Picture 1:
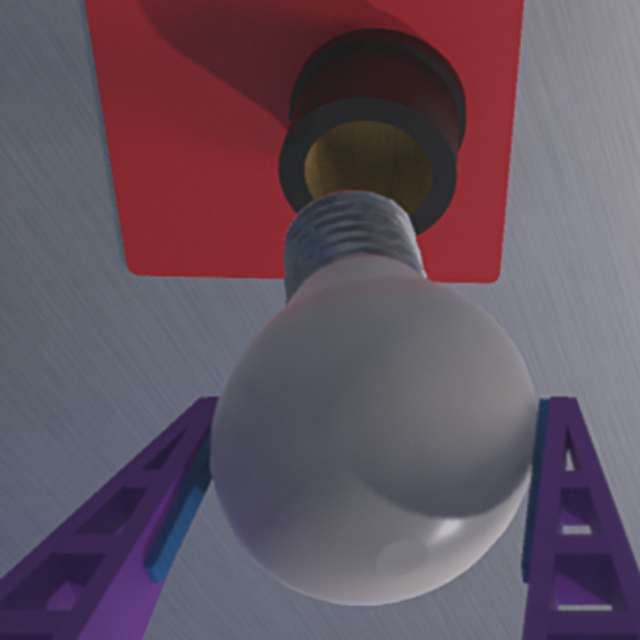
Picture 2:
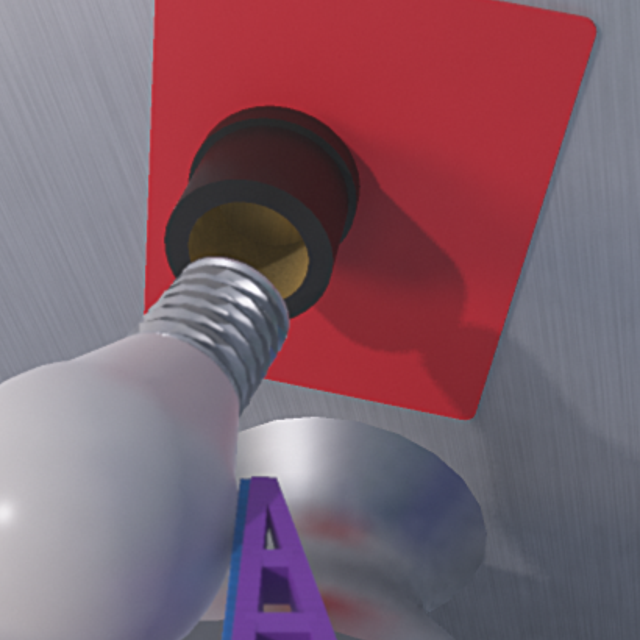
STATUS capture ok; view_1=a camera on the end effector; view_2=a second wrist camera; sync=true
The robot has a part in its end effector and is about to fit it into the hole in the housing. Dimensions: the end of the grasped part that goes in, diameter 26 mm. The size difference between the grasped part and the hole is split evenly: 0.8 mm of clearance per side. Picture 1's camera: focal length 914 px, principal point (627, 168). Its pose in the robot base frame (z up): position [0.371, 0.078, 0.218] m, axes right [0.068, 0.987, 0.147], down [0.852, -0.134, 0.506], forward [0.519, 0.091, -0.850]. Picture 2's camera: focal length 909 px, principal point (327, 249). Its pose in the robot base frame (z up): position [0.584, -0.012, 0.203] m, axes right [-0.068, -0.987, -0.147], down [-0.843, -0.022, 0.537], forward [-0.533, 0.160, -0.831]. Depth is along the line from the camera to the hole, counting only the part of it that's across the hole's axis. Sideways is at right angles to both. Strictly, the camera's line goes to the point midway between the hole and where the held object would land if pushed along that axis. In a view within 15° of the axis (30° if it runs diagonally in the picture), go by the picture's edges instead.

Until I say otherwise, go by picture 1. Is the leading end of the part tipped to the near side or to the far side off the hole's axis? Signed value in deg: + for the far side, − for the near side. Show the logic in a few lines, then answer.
Leading end at (349, 241)
50 mm back along its center line: (377, 407)
If it were straight, that would be at (314, 424)
The difference has a component of 18.8 px to the near side
At about 4.65 px/mm, that's 18.8 / 4.65 = 4.0 mm
Its tail end leans asin(4.0 / 50) = 5° that way, so its leading end points to the far side
Final answer: +5
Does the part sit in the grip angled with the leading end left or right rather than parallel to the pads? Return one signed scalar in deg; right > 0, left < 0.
-20
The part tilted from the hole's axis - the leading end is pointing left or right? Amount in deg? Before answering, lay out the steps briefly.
Leading end at (349, 241)
50 mm back along its center line: (377, 407)
If it were straight, that would be at (314, 424)
The difference has a component of 59.0 px right
At about 6.52 px/mm, that's 59.0 / 6.52 = 9.0 mm
Its tail end leans asin(9.0 / 50) = 10° that way, so its leading end points left
Final answer: Left, 10°
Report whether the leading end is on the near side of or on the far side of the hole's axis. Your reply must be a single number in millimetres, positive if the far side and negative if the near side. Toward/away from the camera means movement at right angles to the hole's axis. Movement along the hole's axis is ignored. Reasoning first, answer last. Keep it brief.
Picture 1: leading end at (349, 241), hole at (369, 175)
Picture 2: leading end at (233, 307), hole at (247, 255)
Let g be the gap along the axis, d the offset away from picture 1's camera, and s the offset to the right in picture 1
s ≈ -1.5 mm
In picture 1 it looks 14.0 mm out along the axis: 0.52 g + 0.85 d + 0.01 s = 14.0
In picture 2 it looks 10.8 mm out along the axis: 0.58 g - 0.81 d + 0.06 s = 10.8
Solving: g = 22.5 mm, d = 2.7 mm
Final answer: +2.7
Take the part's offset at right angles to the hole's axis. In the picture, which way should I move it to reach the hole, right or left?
right
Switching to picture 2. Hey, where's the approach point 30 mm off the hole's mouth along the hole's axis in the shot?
(214, 337)
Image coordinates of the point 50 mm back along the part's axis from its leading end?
(103, 488)
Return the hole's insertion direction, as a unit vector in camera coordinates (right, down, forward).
[0.15, -0.54, 0.83]
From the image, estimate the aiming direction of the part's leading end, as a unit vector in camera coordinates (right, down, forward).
[0.34, -0.53, 0.78]
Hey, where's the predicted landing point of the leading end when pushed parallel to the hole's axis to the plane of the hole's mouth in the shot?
(257, 248)
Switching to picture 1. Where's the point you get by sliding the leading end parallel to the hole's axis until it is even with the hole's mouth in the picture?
(360, 184)
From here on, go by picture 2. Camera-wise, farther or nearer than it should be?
Nearer
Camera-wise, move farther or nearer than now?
Farther
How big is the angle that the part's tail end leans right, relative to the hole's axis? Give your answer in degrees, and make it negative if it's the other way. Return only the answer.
-10
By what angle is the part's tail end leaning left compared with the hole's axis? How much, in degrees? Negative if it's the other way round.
+10
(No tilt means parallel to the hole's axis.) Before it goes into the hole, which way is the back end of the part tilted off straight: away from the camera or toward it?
The back end is tilted 5° away from the camera.
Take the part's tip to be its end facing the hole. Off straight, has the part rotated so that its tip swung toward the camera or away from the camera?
Toward the camera
